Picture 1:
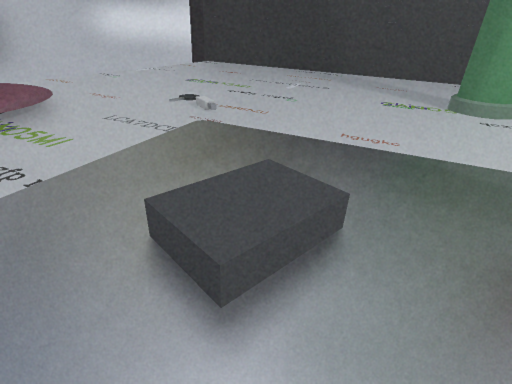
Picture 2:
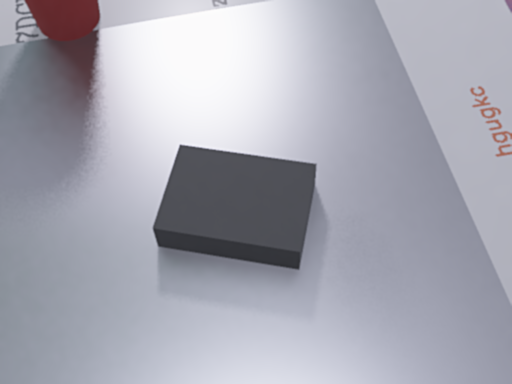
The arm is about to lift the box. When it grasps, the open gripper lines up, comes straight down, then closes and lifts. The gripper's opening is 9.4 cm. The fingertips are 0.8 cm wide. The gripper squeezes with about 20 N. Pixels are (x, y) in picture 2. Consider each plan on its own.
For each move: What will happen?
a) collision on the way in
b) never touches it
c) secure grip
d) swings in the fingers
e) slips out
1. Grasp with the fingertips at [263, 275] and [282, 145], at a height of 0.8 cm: c
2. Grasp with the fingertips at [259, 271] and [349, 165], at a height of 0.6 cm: e
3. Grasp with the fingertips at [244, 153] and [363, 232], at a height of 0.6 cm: e
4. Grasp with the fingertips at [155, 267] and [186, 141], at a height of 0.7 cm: c
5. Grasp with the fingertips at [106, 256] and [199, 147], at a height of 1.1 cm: e
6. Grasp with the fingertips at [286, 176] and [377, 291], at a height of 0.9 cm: a
